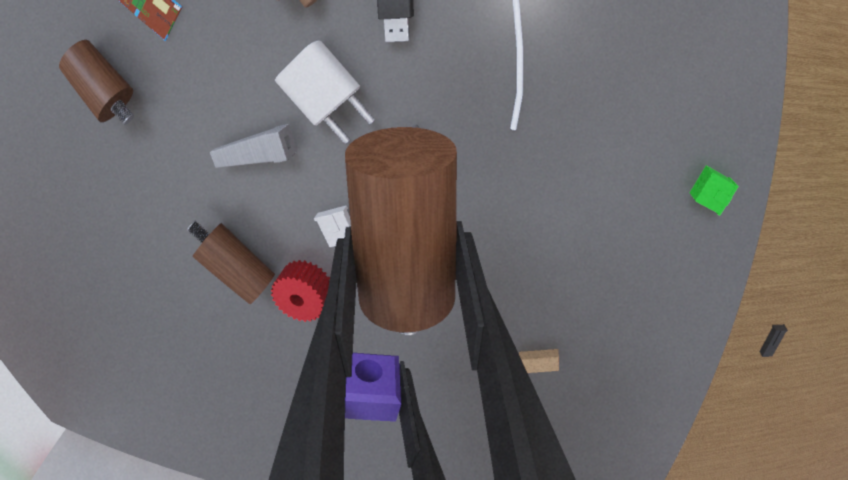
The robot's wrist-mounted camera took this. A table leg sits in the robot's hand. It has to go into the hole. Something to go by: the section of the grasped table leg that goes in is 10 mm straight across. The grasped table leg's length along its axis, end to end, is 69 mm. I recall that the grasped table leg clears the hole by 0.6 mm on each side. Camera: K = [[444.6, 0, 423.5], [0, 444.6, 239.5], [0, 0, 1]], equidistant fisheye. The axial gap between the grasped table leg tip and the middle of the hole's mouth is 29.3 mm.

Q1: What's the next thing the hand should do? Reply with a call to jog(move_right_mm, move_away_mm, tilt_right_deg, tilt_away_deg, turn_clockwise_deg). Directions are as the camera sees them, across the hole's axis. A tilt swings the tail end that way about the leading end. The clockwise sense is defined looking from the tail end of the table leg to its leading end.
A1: jog(-11.1, -2.3, 11, 3, 0)

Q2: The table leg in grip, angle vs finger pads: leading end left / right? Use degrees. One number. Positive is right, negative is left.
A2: 0
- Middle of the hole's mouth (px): (368, 370)
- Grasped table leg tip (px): (408, 325)
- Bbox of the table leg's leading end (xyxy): [395, 315, 421, 335]
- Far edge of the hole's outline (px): (371, 360)
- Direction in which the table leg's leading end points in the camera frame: [0.01, 0.78, 0.63]
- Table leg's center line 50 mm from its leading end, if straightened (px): (436, 209)
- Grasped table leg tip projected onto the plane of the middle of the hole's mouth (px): (396, 371)
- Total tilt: 11°
